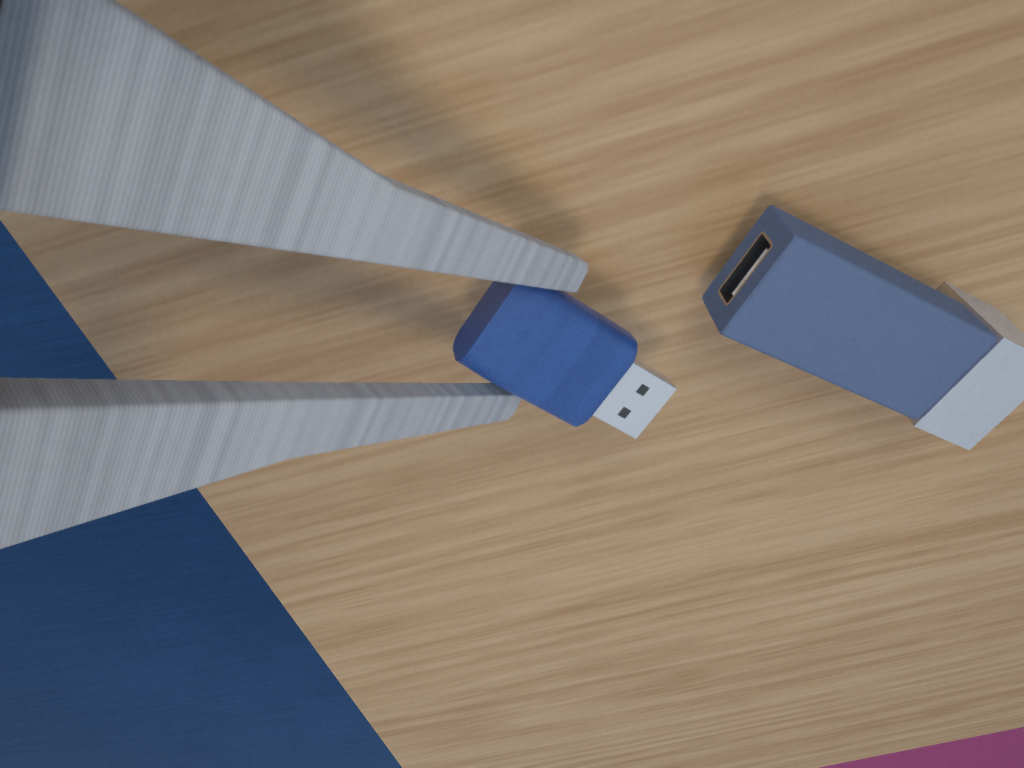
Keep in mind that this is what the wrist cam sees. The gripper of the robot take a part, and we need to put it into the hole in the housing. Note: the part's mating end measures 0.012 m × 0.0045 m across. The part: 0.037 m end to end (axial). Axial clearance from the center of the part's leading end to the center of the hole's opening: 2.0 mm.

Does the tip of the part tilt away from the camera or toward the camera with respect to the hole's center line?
away
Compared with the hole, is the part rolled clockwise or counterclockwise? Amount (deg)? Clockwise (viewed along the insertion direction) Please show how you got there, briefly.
Across its tip, its midline runs from [632, 433] to [673, 383]
Matched to the hole, that would run from [631, 430] to [675, 386]
So it's rolled about 10° counterclockwise
=> counterclockwise, 10°
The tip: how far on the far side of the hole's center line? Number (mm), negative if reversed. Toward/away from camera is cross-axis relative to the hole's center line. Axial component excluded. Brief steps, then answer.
Tip at [652, 408], hole at [744, 269]
Gap along the axis ≈ 2.0 mm
Pushed straight in, it lands at [662, 412]
Its miss has a component of 14.4 px away from the camera
Scale that way ≈ 2.91 px/mm
Offset = 14.4 / 2.91 = 4.9 mm
=> 4.9
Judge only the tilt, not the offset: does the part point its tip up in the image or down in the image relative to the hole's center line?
down
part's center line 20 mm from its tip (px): [567, 359]
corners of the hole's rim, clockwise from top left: [762, 233], [771, 245], [727, 304], [719, 290]
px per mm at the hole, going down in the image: 6.0
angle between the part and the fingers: 34°
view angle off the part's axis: 56°
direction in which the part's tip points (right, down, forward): [0.81, 0.44, 0.40]
